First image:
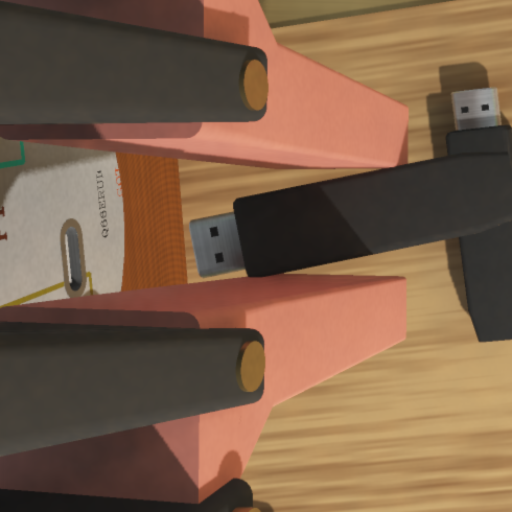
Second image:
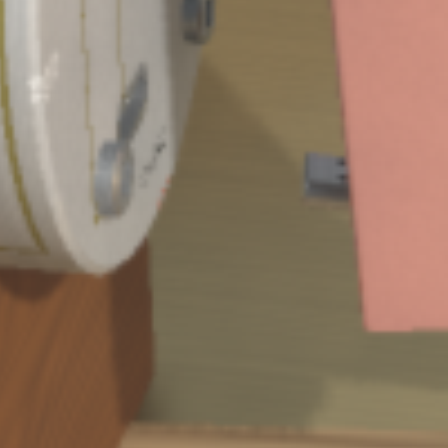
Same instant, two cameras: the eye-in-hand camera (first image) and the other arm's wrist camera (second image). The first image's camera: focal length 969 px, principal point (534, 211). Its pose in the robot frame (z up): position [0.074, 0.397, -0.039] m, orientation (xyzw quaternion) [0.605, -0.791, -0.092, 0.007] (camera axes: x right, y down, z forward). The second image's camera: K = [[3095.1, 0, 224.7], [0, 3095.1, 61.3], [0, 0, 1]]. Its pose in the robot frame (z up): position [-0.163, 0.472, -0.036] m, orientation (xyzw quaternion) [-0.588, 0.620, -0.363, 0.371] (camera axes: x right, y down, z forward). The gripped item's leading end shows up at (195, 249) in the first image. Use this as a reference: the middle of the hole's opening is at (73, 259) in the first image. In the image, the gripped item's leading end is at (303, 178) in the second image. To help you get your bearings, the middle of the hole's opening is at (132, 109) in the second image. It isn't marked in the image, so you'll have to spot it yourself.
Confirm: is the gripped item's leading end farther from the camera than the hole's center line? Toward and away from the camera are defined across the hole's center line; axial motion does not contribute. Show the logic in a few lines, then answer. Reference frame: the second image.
The second image: leading end at (303, 178), hole at (132, 109)
The first image: leading end at (195, 249), hole at (73, 259)
Let g be the gap along the axis, d the offset away from the second image's camera, and s the offset downward in the second image
s ≈ 4.7 mm
In the second image it looks 14.9 mm out along the axis: 0.97 g + 0.23 d = 14.9
In the first image it looks -1.3 mm across the axis (down is positive): -0.95 d + 0.31 s = -1.3
Solving: g = 14.7 mm, d = 2.9 mm
Answer: yes

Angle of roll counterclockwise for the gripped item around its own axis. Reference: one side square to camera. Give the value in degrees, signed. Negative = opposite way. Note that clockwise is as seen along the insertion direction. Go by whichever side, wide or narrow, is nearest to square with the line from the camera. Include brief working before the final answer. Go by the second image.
Across its leading end, its midline runs from (301, 191) to (306, 164)
Square to the camera, that would run from (301, 193) to (305, 163)
So it's rolled about 21° counterclockwise
Answer: 21

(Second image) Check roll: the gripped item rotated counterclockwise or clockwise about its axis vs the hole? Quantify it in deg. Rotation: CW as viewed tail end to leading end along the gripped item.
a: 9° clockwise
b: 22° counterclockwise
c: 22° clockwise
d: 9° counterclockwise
a

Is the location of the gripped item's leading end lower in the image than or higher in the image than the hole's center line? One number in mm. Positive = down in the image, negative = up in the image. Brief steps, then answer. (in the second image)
Leading end at (303, 178), hole at (132, 109)
Gap along the axis ≈ 14.7 mm
Pushed straight in, it lands at (135, 164)
Its miss has a component of 55.2 px down in the image
Scale that way ≈ 11.73 px/mm
Offset = 55.2 / 11.73 = 4.7 mm
Answer: 4.7

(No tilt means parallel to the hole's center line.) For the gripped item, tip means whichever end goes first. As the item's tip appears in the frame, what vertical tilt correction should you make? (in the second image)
Tip tilted down

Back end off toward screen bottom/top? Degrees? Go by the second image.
Toward screen bottom, 4°

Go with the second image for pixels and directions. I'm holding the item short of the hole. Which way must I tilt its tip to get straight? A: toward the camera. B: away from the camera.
B

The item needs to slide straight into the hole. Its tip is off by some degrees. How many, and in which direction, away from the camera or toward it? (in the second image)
13 degrees, toward the camera.
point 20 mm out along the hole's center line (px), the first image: (215, 258)
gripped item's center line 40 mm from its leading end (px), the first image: (478, 191)
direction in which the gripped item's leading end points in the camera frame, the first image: [-0.98, 0.20, -0.04]
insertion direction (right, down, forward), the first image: [-0.99, 0.01, 0.10]
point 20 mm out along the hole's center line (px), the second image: (364, 126)
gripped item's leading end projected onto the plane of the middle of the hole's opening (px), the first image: (95, 249)

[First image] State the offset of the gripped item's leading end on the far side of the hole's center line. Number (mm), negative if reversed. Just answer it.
5.4
